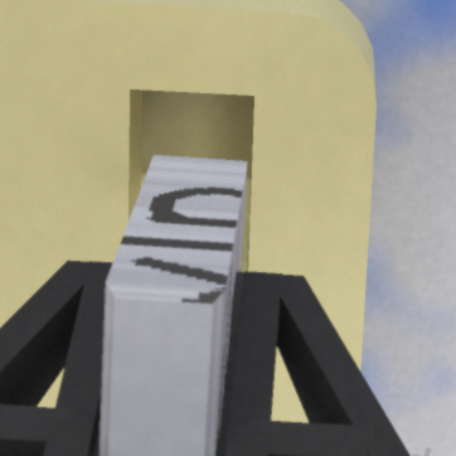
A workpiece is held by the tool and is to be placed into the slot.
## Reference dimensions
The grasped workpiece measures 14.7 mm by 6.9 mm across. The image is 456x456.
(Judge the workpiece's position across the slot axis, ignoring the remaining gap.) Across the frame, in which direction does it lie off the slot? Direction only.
right

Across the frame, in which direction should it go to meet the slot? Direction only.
left

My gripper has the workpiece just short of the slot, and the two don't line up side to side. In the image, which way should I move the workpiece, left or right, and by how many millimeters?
Left, 1.6 mm

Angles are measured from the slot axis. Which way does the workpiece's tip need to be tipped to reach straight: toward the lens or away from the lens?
Toward the lens, by 2°.

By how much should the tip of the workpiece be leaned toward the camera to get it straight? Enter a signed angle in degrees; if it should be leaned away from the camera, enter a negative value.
2°

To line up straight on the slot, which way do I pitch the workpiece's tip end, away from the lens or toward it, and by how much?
Toward the lens, 2°
